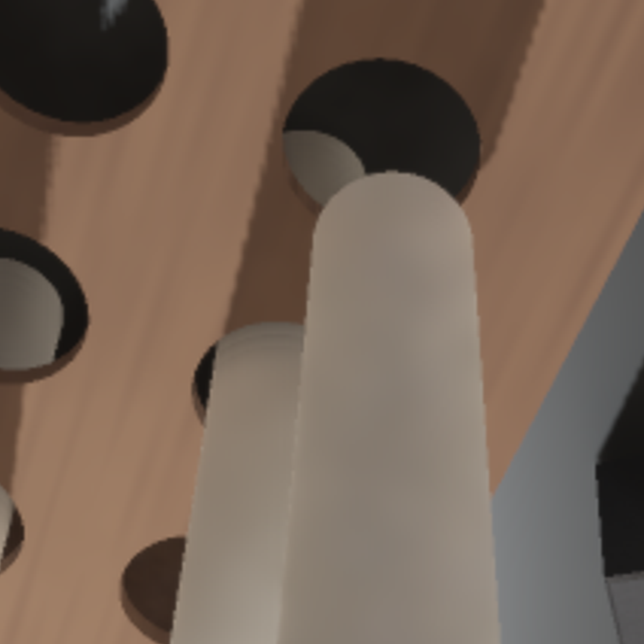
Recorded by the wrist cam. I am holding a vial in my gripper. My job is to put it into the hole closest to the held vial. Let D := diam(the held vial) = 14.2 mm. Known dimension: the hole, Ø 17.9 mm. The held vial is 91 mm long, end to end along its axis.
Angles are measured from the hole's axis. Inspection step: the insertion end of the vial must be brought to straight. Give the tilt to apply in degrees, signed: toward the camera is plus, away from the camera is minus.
8°
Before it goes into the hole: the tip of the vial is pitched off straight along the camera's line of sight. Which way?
Away from the lens
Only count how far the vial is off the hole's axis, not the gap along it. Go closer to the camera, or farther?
Closer.
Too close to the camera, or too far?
Too far.
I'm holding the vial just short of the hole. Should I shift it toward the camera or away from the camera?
I should shift it toward the camera.
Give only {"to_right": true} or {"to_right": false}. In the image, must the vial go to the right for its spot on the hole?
{"to_right": false}
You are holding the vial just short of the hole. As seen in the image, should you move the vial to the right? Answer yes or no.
No
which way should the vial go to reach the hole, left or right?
left
